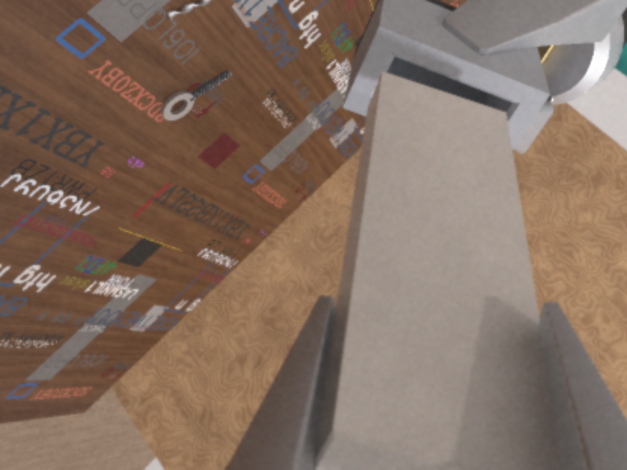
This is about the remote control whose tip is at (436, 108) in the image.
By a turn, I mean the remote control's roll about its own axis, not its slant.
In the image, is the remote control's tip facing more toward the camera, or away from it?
away
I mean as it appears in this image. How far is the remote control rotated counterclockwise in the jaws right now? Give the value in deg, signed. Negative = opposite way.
-20.7
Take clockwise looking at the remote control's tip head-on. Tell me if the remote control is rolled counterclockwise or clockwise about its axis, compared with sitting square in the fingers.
counterclockwise
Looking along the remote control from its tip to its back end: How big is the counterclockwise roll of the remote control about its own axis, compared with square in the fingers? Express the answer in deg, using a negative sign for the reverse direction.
20.7
